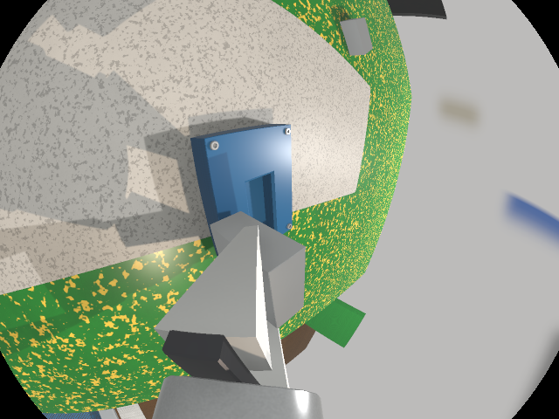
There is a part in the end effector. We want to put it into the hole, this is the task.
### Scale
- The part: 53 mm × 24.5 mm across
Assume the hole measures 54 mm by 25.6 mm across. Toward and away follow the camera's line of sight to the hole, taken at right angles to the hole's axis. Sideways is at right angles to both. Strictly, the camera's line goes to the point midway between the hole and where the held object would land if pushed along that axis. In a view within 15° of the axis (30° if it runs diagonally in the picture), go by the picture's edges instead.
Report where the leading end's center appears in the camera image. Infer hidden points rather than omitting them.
(232, 248)
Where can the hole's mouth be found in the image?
(263, 209)
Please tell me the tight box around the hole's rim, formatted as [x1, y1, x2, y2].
[247, 173, 275, 243]
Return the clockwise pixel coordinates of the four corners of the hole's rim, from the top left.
(247, 183), (272, 173), (275, 230), (254, 243)
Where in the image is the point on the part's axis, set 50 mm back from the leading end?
(279, 286)
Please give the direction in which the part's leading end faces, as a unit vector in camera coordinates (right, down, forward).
[-0.69, -0.30, 0.66]
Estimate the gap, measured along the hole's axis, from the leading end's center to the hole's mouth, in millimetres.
4.2 mm
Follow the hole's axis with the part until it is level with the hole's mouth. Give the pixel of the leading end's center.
(229, 246)
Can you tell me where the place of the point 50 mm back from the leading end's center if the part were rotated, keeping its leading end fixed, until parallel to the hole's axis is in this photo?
(283, 285)
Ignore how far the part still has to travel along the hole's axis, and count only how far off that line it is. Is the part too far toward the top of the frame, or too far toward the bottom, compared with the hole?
Too far toward the bottom
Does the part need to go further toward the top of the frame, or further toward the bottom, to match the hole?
Further toward the top
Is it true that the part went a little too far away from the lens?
No
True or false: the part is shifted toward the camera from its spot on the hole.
True
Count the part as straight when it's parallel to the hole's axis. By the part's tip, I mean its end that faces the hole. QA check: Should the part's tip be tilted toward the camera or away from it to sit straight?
The tip should be tilted 4° toward the camera.
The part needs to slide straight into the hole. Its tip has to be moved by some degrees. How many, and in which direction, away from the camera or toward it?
4 degrees, toward the camera.
